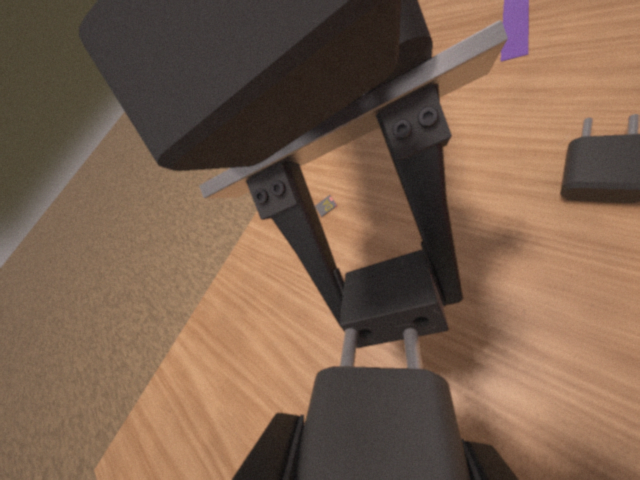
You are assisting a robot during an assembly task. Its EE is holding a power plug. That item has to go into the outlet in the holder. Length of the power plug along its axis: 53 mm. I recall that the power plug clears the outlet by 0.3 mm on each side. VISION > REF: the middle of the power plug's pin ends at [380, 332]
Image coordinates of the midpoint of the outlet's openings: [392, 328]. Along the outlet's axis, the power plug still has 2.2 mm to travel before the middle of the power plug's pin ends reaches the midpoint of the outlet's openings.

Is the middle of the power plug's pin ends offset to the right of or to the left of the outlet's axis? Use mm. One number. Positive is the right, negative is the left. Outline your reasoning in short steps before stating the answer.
Tip at [380, 332], outlet at [392, 328]
Gap along the axis ≈ 2.2 mm
Pushed straight in, it lands at [379, 326]
Its miss has a component of 12.4 px to the left
Scale that way ≈ 3.09 px/mm
Offset = 12.4 / 3.09 = 4.0 mm
Answer: -4.0

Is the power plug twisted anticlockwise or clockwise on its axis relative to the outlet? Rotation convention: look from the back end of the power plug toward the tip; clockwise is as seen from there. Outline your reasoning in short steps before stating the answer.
Across its tip, its midline runs from [345, 332] to [417, 332]
Matched to the outlet, that would run from [347, 339] to [415, 324]
So it's rolled about 16° clockwise
Answer: clockwise

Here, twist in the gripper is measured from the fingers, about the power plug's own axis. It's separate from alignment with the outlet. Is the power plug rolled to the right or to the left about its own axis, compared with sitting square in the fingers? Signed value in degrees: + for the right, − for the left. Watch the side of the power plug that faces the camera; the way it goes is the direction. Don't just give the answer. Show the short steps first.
Across its tip, its midline runs from [345, 332] to [417, 332]
Square in the fingers, that would run from [344, 327] to [417, 337]
So it's rolled about 11° to the left
Answer: -11

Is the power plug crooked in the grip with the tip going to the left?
no

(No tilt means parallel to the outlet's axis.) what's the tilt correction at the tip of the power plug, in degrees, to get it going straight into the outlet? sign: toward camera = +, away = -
+5°

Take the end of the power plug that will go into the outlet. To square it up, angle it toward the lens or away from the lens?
Toward the lens

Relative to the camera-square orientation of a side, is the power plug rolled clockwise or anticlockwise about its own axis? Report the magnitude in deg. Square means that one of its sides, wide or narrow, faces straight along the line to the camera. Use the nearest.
6° anticlockwise

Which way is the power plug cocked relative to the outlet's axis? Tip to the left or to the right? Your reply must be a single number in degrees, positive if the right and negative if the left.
2

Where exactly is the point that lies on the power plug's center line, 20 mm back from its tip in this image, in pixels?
[379, 389]

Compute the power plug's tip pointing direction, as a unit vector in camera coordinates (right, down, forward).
[0.19, -0.47, 0.86]

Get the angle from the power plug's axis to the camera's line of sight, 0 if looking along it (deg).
46

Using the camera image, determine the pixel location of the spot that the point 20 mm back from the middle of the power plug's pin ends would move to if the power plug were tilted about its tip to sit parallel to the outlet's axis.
[382, 393]

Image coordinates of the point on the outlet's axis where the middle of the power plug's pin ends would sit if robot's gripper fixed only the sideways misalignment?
[392, 333]
